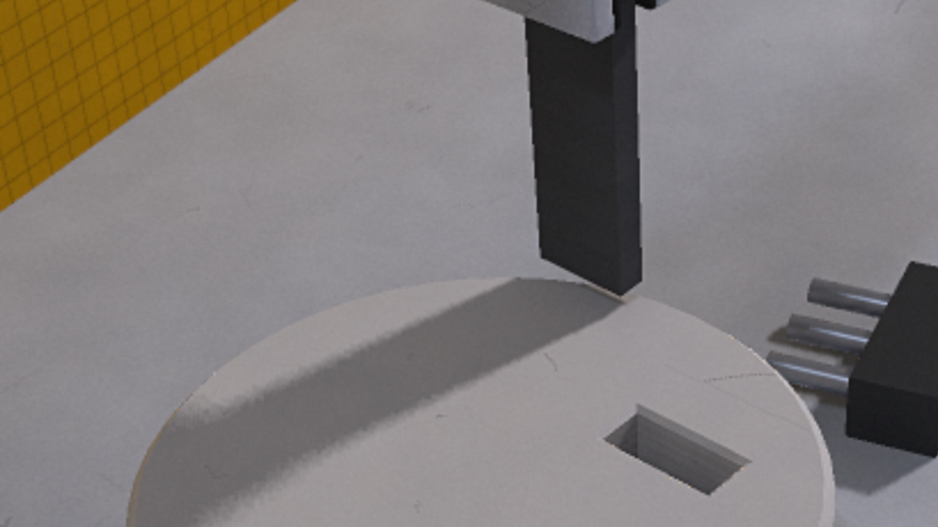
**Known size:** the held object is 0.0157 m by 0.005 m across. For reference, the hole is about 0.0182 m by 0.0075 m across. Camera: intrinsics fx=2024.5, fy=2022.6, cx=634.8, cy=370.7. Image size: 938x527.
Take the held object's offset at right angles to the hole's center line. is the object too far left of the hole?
yes

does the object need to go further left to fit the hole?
no

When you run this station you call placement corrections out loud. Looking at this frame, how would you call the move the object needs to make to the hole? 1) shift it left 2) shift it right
2

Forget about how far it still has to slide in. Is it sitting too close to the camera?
No

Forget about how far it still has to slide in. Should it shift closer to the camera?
Yes

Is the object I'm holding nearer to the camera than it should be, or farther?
It's farther than it should be.

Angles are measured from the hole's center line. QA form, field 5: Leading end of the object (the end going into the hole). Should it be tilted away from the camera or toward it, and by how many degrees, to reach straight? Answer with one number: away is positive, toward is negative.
-2°

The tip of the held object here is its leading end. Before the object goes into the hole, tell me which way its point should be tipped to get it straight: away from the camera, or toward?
Toward

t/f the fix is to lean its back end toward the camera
false
